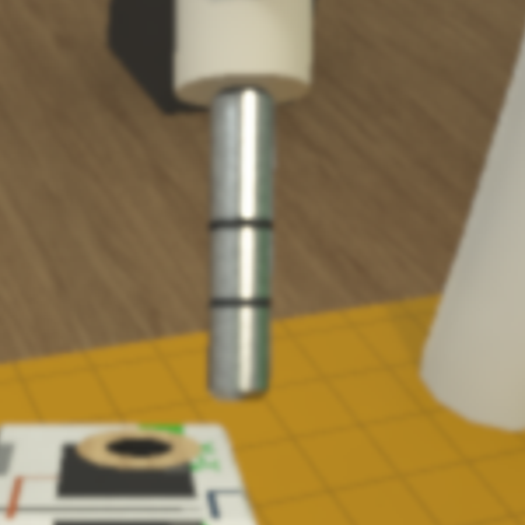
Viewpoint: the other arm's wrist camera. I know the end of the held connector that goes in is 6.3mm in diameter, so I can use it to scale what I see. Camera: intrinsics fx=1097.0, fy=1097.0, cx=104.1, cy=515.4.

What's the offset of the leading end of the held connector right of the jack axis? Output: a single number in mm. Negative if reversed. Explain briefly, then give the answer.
Tip at (238, 400), jack at (139, 447)
Gap along the axis ≈ 4.8 mm
Pushed straight in, it lands at (236, 445)
Its miss has a component of 96.8 px right
Scale that way ≈ 9.79 px/mm
Offset = 96.8 / 9.79 = 9.9 mm
Answer: 9.9

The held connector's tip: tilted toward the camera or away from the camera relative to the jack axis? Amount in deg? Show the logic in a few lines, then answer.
If it were straight, the held connector would be seen about 75° from end-on
It's seen about 89° from end-on
Its back end leans 89 - 75 = 14° away from the camera, so its tip points toward the camera
Answer: 14 degrees toward

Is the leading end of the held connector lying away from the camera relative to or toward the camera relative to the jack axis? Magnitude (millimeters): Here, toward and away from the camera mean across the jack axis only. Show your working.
Tip at (238, 400), jack at (139, 447)
Gap along the axis ≈ 4.8 mm
Pushed straight in, it lands at (236, 445)
Its miss has a component of 4.5 px away from the camera
Scale that way ≈ 3.01 px/mm
Offset = 4.5 / 3.01 = 1.5 mm
Answer: 1.5 mm away

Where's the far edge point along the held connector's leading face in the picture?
(237, 399)

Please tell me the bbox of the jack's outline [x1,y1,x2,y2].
[105, 437, 173, 458]

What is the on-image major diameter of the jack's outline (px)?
68

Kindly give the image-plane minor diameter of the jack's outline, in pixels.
21

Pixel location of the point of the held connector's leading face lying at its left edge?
(216, 400)

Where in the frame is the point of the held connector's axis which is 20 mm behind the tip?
(240, 196)

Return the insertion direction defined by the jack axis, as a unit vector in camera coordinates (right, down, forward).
[0.00, 0.93, 0.37]

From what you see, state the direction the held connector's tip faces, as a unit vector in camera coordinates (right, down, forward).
[0.00, 0.99, 0.12]

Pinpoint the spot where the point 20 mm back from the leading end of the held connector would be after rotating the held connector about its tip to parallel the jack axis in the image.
(247, 194)
